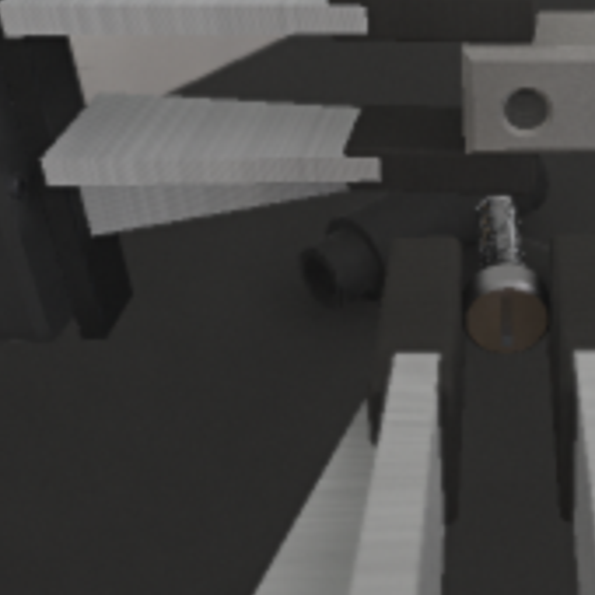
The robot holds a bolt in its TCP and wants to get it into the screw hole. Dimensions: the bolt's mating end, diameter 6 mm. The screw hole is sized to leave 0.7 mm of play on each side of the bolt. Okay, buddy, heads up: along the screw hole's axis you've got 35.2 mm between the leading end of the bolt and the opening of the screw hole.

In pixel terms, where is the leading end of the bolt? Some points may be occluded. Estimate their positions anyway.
(497,212)
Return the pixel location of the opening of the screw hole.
(526,112)
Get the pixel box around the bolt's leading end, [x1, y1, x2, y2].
[477, 194, 517, 229]
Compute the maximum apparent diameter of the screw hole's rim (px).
44 px
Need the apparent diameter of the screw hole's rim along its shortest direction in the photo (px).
40 px
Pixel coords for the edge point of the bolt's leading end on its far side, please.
(497,229)
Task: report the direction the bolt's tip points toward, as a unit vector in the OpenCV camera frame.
[-0.06, -0.59, 0.81]
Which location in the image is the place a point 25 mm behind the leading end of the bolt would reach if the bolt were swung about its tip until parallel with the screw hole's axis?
(497,314)
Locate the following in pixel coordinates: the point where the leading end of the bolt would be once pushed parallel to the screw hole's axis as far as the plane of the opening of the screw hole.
(497,104)
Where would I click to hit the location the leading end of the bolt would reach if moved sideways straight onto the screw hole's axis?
(531,220)
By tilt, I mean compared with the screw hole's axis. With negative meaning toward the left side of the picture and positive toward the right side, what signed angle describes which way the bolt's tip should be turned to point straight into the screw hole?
+2.7°
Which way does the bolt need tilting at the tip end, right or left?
Right
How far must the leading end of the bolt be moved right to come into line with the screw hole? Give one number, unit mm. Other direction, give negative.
5
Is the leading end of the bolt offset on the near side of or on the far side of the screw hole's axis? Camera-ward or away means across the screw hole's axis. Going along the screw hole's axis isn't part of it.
Near side
